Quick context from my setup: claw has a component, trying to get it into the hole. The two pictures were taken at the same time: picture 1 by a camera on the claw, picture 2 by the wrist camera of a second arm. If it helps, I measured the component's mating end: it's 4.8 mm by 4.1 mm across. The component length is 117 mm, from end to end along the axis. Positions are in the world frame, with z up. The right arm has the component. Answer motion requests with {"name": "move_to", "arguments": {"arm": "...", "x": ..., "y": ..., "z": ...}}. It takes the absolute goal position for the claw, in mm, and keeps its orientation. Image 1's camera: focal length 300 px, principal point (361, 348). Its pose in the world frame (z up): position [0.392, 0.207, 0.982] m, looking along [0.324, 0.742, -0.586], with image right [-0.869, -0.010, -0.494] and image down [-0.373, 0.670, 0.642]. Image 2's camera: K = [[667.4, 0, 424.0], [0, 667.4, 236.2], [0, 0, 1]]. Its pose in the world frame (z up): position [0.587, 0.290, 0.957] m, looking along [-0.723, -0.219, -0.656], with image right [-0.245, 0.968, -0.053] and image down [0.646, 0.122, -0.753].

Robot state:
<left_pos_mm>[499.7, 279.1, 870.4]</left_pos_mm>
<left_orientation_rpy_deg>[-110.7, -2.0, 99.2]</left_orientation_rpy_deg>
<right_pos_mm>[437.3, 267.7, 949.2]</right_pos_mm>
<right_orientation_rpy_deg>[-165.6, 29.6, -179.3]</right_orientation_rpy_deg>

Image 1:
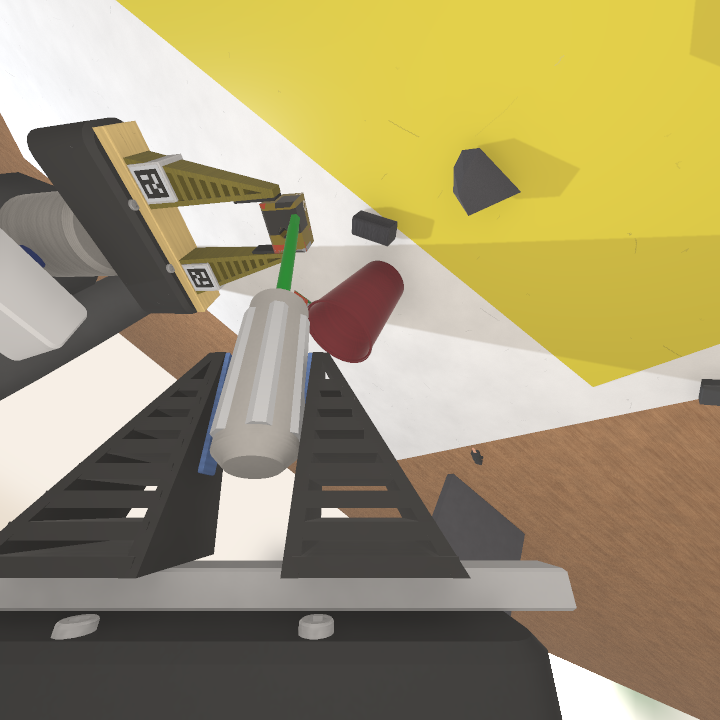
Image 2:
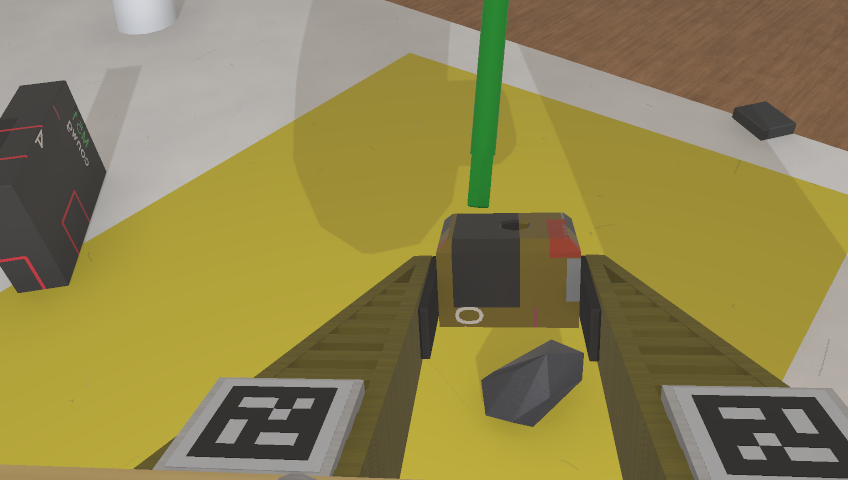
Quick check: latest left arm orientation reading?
[-110.7, -2.0, 99.2]

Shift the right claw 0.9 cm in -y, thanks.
{"name": "move_to", "arguments": {"arm": "right", "x": 437.3, "y": 258.7, "z": 949.2}}
